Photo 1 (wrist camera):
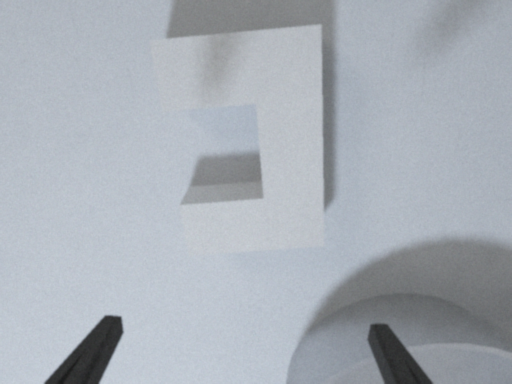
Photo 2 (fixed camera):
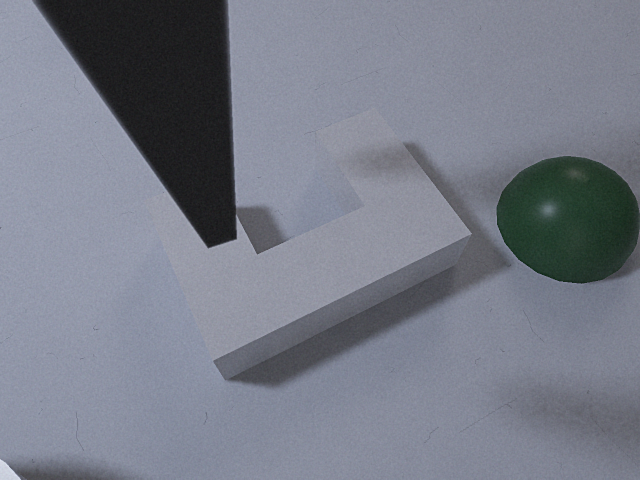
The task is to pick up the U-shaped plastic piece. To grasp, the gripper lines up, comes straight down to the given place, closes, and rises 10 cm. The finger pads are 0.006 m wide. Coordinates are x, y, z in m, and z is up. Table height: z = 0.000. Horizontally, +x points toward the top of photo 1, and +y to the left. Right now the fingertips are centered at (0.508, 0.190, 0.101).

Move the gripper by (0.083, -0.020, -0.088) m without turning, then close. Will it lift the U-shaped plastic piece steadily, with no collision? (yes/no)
no
